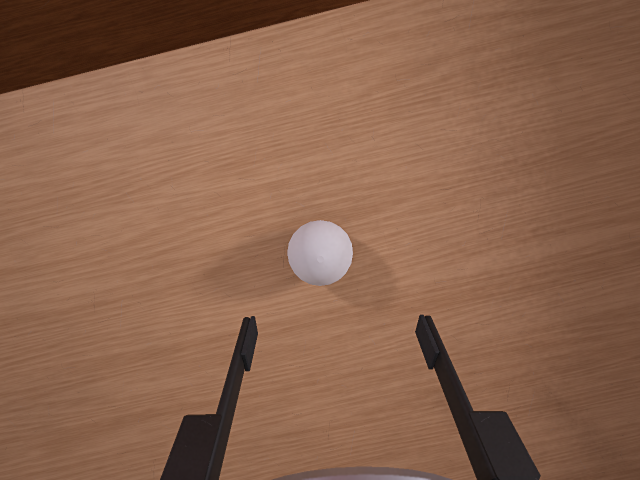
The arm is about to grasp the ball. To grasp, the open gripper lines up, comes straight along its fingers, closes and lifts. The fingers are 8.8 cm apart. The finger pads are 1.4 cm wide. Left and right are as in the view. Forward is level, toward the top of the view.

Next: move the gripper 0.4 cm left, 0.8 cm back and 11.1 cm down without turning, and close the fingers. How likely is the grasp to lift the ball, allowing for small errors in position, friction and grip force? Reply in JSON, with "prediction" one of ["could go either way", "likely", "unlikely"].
{"prediction": "unlikely"}

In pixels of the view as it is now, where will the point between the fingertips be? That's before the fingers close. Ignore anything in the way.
(324, 282)

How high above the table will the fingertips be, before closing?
2.4 cm

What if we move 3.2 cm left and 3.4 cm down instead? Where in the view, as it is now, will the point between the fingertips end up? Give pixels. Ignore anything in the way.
(285, 302)

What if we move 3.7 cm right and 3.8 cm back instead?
(401, 388)

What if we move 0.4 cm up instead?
(337, 327)

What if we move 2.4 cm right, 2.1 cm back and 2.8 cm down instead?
(370, 336)
